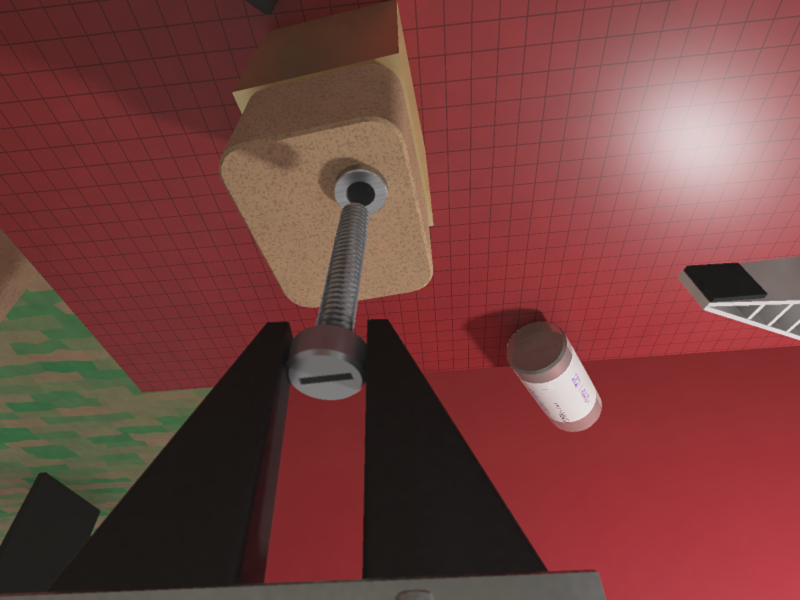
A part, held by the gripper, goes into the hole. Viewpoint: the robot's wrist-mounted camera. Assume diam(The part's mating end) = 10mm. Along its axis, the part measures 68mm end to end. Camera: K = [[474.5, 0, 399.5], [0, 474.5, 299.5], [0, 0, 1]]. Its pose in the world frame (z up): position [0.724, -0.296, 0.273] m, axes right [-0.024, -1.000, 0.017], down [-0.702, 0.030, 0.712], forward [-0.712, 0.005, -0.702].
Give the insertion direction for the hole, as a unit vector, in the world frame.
[0.00, 0.00, -1.00]
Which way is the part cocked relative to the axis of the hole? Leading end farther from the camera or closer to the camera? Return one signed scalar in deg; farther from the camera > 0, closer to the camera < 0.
1.3
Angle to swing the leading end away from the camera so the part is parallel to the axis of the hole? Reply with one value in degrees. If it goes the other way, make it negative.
-1.3
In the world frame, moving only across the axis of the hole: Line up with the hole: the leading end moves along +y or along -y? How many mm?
-y, 1.4 mm
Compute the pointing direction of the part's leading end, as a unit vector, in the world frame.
[-0.03, -0.05, -1.00]
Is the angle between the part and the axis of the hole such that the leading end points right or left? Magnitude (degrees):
right, 3.1°
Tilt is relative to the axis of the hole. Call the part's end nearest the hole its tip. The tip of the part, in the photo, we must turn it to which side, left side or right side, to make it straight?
left
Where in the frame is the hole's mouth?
(360, 194)
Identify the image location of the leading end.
(355, 214)
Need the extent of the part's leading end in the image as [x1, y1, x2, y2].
[341, 202, 369, 226]
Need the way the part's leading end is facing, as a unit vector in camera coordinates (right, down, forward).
[0.03, -0.69, 0.72]
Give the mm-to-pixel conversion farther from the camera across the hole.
2.4
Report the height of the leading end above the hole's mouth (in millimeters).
11.3 mm
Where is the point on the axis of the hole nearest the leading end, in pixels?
(359, 213)
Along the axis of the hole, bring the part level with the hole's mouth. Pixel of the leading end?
(356, 195)
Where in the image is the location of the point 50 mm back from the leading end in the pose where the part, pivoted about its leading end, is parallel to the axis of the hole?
(346, 326)
